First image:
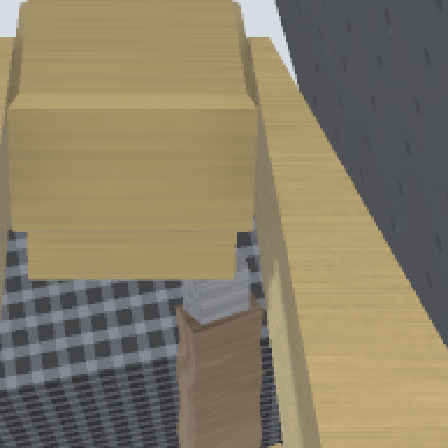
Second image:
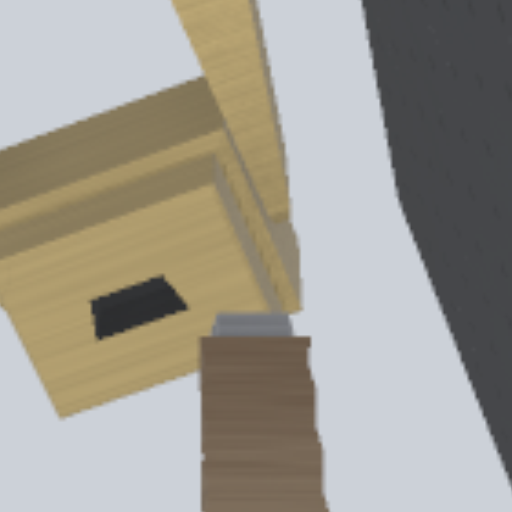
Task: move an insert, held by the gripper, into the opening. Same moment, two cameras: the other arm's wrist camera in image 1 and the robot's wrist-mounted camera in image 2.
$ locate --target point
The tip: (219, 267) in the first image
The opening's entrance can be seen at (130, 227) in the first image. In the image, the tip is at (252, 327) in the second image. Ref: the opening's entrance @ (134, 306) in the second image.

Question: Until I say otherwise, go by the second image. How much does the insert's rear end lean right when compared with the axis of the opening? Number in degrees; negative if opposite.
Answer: 1
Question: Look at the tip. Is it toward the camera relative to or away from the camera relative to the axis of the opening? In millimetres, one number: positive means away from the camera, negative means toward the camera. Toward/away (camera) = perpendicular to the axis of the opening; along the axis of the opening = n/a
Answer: -2.3
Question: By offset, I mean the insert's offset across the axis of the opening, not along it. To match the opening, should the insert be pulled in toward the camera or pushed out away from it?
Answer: Pushed out
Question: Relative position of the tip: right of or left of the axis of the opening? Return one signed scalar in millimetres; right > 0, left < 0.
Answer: 10.4
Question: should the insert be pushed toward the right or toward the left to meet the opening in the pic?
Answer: toward the left
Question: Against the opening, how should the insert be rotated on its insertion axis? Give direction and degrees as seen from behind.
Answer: Anticlockwise 23°
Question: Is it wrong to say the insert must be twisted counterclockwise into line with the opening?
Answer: No
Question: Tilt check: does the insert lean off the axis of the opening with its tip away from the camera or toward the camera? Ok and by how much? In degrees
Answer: Away, 1°
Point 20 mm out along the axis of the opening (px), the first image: (129, 365)
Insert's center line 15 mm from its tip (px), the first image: (219, 368)
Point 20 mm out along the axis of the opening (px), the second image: (123, 422)
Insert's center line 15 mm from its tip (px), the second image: (258, 415)
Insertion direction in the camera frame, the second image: [-0.02, -0.40, 0.92]
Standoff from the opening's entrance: 7.5 mm
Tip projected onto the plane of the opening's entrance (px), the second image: (251, 287)
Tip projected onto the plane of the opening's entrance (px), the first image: (221, 215)
